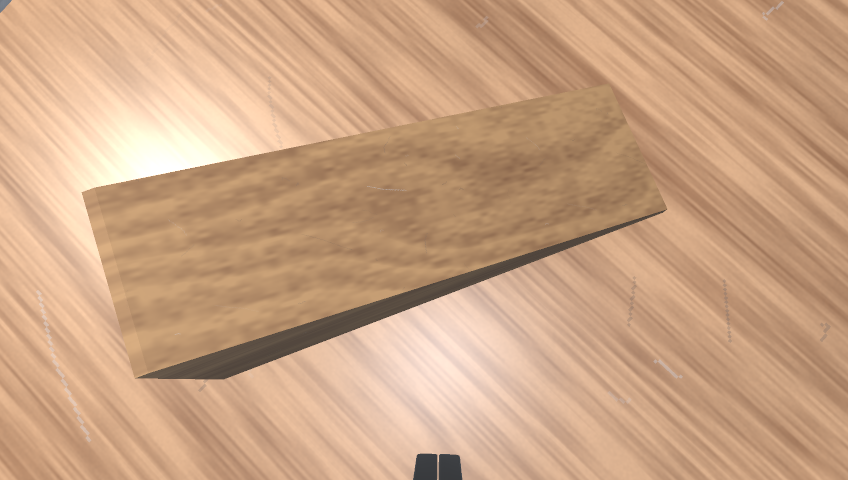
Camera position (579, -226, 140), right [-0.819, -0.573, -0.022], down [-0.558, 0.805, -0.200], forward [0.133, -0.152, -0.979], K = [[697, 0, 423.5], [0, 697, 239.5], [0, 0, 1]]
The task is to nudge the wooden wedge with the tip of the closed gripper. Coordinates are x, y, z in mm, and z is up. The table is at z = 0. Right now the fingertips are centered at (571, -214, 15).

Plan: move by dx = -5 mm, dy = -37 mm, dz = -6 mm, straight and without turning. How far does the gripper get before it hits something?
All the way

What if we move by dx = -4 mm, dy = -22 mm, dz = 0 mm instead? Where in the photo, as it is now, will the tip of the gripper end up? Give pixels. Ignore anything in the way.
(527, 376)

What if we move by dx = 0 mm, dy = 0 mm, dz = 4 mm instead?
(437, 472)

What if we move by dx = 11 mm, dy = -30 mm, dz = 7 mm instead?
(485, 286)
